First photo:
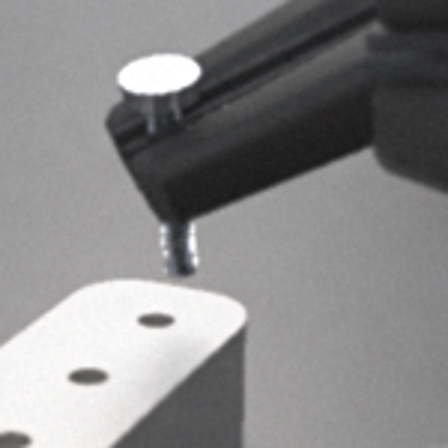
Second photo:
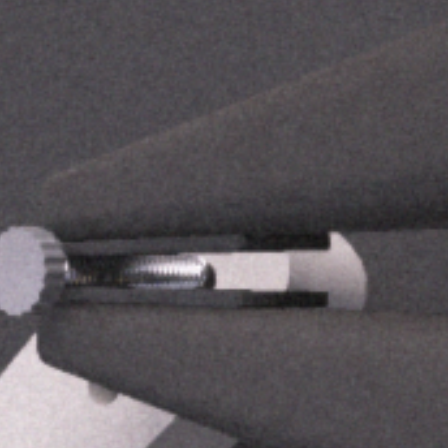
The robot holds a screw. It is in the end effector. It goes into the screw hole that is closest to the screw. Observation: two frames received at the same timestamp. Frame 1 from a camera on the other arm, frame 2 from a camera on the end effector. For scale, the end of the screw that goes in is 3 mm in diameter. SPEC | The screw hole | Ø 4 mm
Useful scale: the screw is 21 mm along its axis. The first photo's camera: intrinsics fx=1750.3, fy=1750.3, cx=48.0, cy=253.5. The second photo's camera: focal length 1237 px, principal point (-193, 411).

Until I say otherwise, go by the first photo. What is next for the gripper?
Swing the screw's tail end 6° right and 9° away from the camera, pivoting on its leading end. Shift the screw 2.5 mm left and 1.1 mm toward the camera. Then push it straight in.
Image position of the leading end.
(181, 271)
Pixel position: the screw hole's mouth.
(156, 320)
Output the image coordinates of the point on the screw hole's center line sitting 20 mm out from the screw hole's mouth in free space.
(155, 124)
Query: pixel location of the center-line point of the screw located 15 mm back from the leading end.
(165, 134)
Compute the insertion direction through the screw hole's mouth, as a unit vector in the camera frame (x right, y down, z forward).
[0.02, 0.93, 0.37]
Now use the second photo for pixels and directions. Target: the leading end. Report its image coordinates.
(195, 271)
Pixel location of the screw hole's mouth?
(197, 281)
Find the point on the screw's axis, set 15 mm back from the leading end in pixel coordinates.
(71, 271)
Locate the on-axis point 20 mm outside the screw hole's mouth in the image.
(63, 253)
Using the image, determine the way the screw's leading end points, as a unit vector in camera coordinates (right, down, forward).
[0.85, -0.06, 0.52]
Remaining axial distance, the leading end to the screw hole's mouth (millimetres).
4.7 mm
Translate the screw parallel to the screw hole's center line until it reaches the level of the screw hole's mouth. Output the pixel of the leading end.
(223, 277)
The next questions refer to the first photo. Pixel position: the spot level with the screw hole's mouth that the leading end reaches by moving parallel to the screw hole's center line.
(181, 315)
